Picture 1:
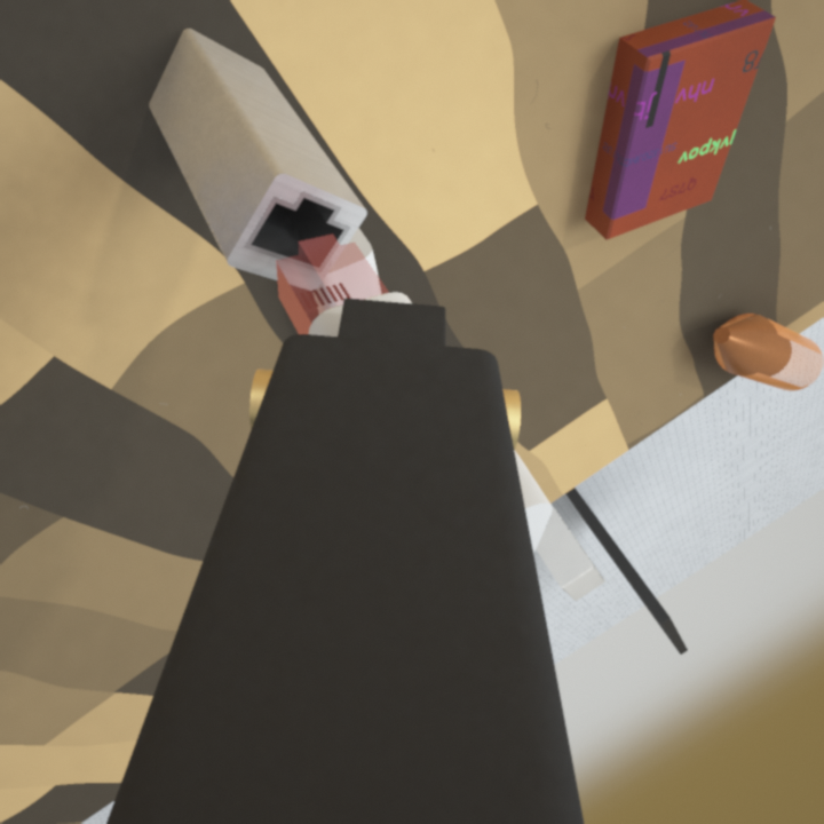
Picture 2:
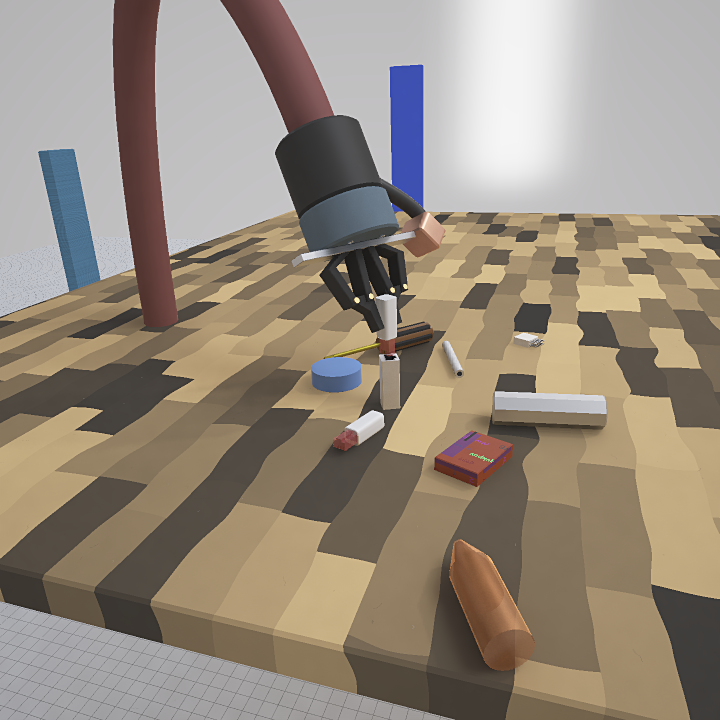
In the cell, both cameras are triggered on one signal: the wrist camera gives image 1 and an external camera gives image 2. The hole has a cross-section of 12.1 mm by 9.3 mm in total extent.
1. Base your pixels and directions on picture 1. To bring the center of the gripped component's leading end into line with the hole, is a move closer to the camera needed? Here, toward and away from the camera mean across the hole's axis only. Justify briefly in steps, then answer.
Picture 1: tip at (316, 268), hole at (298, 236)
Picture 2: tip at (387, 353), hole at (389, 357)
Let g be the gap along the axis, d the offset away from picture 1's camera, and s the offset to the right in picture 1
s ≈ -0.3 mm
In picture 1 it looks 4.9 mm out along the axis: 0.65 g + 0.76 d = 4.9
In picture 2 it looks 3.0 mm out along the axis: 0.93 g - 0.34 d - 0.15 s = 3.0
Solving: g = 4.2 mm, d = 2.8 mm
Answer: Yes
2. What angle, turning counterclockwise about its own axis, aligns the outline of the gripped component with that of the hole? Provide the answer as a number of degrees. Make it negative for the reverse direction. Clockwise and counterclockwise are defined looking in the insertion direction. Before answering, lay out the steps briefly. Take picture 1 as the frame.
Across its tip, its midline runs from (276, 278) to (353, 259)
Matched to the hole, that would run from (282, 257) to (346, 279)
So it's rolled about 34° counterclockwise
Answer: -34
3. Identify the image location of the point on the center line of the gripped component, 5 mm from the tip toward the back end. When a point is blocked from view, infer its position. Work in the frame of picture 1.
(329, 290)
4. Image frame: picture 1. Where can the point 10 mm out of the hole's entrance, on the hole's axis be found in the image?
(325, 280)
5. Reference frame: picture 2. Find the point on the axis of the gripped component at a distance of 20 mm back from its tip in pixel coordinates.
(386, 331)
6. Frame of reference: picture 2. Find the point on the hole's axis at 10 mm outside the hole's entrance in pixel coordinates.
(388, 346)
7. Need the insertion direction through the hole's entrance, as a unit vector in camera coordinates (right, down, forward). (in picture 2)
[0.03, 0.93, 0.37]
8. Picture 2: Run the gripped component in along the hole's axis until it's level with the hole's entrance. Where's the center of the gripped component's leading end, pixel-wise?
(387, 358)
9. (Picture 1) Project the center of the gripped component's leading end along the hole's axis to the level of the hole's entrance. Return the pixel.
(305, 251)
